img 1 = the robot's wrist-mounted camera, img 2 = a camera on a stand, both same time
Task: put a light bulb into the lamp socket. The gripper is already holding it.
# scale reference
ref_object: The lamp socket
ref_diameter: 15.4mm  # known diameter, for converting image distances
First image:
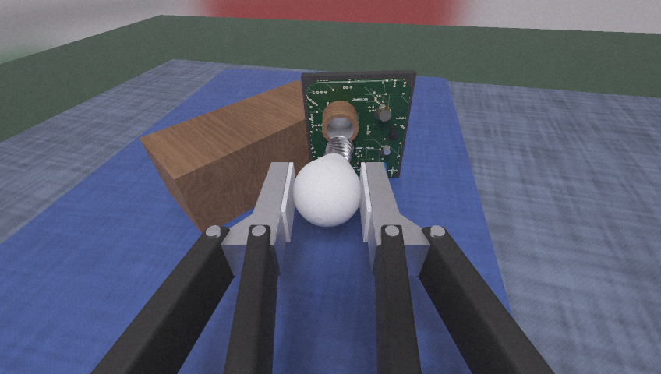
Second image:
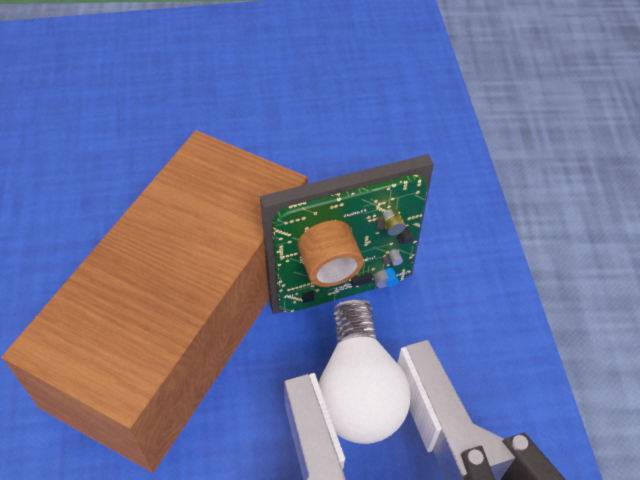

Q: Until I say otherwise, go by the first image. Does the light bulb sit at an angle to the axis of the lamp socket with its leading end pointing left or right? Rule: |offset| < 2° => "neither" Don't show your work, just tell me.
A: right
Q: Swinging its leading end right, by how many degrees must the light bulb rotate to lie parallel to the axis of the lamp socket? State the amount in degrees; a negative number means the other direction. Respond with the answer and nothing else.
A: -13
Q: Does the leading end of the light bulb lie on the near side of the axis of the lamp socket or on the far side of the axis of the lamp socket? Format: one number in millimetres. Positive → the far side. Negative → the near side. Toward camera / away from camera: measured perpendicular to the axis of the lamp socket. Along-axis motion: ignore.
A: 0
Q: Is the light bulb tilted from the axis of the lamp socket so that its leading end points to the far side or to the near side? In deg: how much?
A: near side, 8°
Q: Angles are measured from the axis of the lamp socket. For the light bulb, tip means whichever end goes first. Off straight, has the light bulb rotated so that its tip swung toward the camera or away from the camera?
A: Toward the camera
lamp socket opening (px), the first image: (340, 129)
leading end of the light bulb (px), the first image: (340, 145)
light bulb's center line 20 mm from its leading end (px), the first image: (332, 173)
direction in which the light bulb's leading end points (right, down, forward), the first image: [0.21, -0.76, 0.61]
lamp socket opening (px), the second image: (337, 270)
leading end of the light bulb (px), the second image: (352, 306)
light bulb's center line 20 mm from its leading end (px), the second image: (359, 360)
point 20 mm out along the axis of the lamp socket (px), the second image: (355, 316)
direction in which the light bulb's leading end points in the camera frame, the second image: [-0.10, -0.89, 0.45]
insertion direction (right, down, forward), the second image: [-0.31, -0.78, 0.54]
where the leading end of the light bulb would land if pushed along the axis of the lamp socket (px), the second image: (337, 269)
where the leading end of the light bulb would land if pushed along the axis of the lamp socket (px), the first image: (340, 129)
